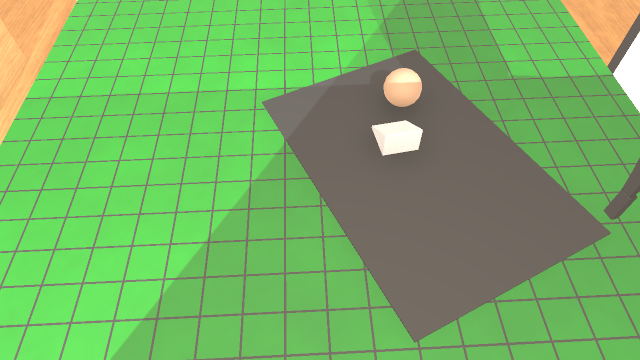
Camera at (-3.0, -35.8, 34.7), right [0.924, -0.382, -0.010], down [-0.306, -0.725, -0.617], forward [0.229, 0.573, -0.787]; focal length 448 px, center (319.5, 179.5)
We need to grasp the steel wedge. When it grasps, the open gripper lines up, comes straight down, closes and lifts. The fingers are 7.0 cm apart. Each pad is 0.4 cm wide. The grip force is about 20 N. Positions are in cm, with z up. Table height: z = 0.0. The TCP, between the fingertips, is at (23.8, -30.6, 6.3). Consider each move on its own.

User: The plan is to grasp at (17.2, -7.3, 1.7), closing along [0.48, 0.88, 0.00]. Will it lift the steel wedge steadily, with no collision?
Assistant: No

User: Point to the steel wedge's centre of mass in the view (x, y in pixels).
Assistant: (397, 135)

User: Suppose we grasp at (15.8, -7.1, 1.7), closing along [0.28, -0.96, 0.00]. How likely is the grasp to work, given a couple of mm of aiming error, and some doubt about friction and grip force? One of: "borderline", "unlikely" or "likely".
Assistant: unlikely
